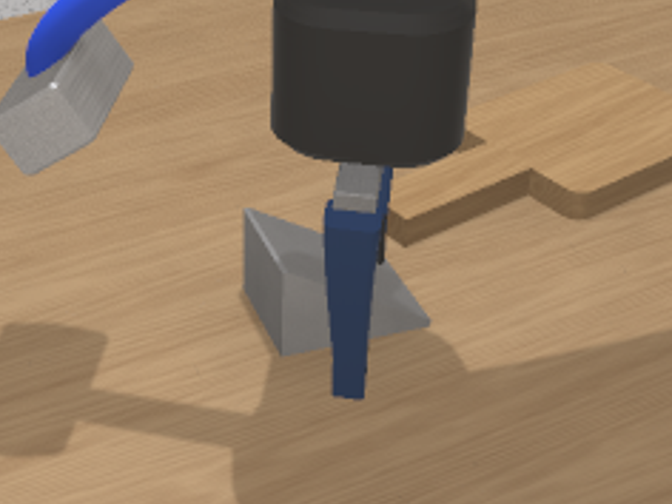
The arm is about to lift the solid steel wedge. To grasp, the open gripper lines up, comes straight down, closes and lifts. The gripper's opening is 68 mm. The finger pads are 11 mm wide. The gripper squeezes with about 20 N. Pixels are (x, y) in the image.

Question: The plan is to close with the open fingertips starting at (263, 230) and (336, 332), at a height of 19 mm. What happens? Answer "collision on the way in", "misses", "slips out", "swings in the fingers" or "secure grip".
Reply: secure grip
